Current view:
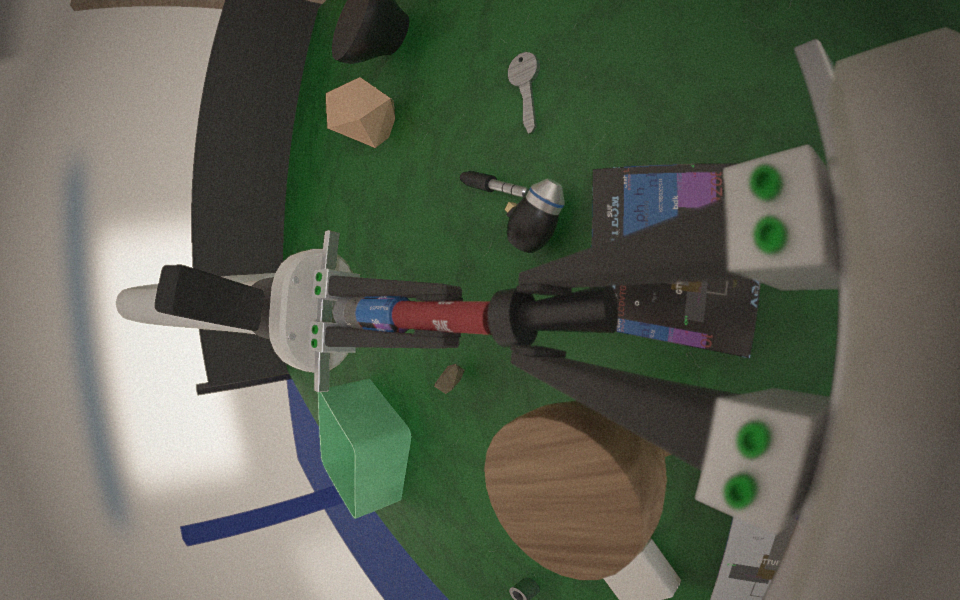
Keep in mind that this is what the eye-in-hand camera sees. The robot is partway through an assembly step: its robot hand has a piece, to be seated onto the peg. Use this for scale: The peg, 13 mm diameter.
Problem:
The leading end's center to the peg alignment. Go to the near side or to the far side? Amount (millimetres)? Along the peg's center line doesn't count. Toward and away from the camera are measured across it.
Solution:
Far side, 1.4 mm

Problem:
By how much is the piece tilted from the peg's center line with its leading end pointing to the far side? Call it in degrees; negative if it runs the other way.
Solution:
2.0

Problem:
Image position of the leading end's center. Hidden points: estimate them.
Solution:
(504, 318)

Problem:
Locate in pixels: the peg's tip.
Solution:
(491, 318)

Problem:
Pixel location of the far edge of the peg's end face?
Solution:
(500, 318)

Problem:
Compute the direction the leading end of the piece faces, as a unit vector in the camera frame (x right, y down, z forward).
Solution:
[-0.80, 0.11, 0.60]

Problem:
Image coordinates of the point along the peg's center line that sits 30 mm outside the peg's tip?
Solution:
(563, 320)

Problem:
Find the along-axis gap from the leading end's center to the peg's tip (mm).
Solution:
6.5 mm

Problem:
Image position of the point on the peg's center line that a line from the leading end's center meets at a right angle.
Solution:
(506, 318)

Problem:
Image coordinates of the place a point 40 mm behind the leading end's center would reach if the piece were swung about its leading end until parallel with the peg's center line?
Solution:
(608, 321)

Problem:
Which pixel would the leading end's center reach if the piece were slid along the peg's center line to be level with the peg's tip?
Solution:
(489, 318)
